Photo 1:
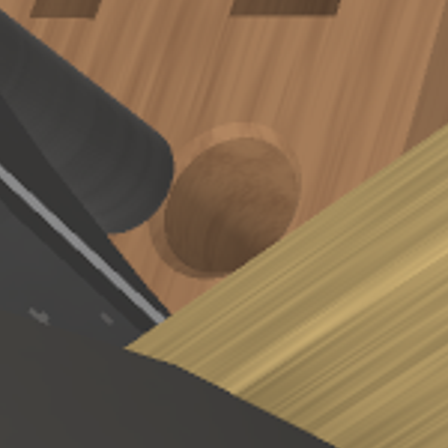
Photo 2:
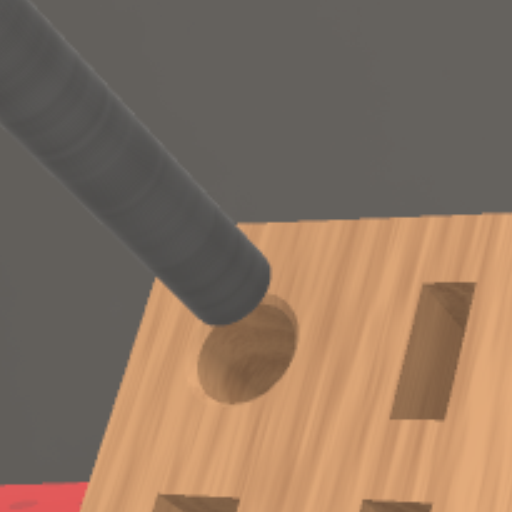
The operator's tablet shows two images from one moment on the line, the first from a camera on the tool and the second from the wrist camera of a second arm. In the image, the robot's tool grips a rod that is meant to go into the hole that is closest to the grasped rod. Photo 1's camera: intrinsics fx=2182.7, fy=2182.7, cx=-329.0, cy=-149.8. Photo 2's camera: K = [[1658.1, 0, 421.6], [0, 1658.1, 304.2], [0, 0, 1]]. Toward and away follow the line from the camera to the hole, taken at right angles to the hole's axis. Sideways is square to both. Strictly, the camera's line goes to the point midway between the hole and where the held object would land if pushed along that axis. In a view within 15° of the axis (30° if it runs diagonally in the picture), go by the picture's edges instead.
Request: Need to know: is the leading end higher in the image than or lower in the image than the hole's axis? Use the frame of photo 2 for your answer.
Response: Higher

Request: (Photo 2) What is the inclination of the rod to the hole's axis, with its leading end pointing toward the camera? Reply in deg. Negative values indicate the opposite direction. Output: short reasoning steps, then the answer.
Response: If it were straight, the rod would be seen about 44° from end-on
It's seen about 47° from end-on
Its rear end leans 47 - 44 = 3° away from the camera, so its leading end points toward the camera
Answer: 3

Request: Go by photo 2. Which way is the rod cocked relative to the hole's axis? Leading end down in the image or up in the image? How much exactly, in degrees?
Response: Down, 2 deg
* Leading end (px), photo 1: (122, 179)
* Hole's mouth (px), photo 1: (223, 199)
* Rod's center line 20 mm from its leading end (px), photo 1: (16, 100)
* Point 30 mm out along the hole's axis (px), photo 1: (70, 68)
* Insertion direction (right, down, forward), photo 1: [0.66, 0.53, 0.53]
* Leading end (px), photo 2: (231, 287)
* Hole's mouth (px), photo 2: (241, 349)
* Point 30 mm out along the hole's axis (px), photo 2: (128, 246)
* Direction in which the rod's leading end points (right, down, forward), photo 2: [0.42, 0.52, 0.74]
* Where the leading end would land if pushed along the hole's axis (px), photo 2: (272, 326)
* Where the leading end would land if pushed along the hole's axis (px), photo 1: (181, 227)
